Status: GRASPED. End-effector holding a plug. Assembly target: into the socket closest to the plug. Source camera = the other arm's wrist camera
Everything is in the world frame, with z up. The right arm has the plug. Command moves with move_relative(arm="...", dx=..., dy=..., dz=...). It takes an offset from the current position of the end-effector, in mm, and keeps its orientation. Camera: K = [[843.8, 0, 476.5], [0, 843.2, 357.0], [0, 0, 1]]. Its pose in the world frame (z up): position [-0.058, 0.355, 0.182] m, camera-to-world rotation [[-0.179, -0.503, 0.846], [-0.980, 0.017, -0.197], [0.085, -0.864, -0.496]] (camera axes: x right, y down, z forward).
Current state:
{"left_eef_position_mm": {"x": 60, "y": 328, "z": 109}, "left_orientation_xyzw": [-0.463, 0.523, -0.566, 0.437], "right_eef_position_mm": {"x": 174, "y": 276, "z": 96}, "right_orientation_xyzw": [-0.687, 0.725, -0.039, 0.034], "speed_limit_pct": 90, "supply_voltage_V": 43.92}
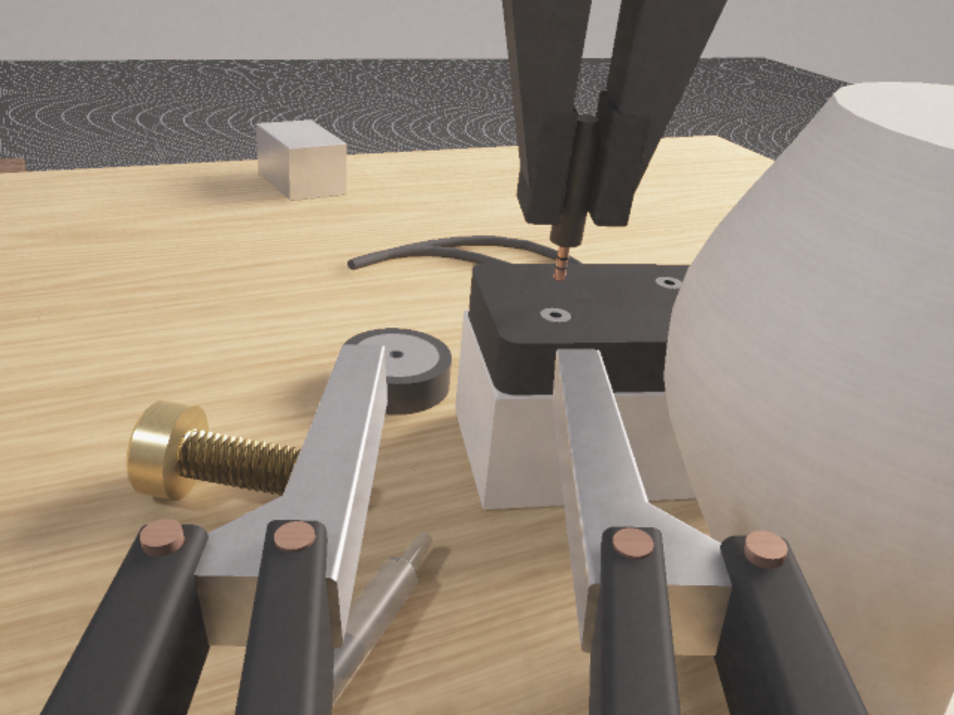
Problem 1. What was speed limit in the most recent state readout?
90%
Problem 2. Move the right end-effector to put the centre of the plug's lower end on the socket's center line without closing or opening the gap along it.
move_relative(arm="right", dx=-7, dy=2, dz=0)
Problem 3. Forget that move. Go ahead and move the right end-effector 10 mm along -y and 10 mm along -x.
move_relative(arm="right", dx=-10, dy=-10, dz=0)
